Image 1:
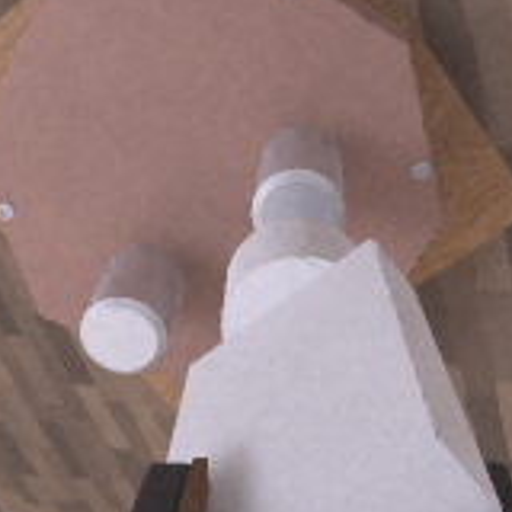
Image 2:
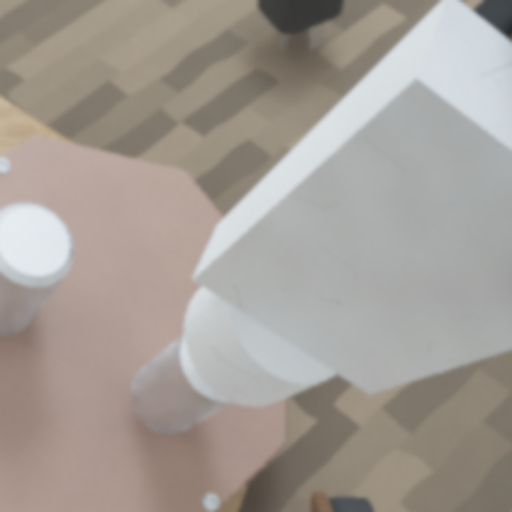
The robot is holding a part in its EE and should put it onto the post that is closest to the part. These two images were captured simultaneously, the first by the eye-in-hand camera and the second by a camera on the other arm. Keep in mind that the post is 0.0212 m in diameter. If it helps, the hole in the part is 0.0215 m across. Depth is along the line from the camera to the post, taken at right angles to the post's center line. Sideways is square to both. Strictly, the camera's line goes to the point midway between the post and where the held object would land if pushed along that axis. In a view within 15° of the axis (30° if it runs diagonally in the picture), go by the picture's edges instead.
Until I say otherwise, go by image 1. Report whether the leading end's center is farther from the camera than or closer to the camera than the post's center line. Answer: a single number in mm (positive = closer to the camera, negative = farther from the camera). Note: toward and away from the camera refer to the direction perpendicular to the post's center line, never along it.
-6.7
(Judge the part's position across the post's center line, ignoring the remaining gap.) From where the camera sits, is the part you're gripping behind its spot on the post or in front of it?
Behind
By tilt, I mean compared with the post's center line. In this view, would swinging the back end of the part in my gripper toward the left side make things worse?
No
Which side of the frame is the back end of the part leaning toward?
Right
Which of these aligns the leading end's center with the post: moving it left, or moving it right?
Left
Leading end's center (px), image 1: (298, 284)
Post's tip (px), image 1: (297, 216)
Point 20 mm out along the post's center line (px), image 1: (295, 251)
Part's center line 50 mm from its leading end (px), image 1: (303, 414)
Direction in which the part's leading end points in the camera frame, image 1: [-0.04, -0.47, 0.88]
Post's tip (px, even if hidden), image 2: (224, 357)
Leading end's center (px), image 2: (245, 340)
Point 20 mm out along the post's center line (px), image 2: (263, 329)
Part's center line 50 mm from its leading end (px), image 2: (390, 255)
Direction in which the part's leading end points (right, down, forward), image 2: [-0.39, 0.25, 0.89]
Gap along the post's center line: 21.7 mm
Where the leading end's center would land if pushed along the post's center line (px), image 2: (203, 369)
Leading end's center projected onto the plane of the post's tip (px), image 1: (301, 244)
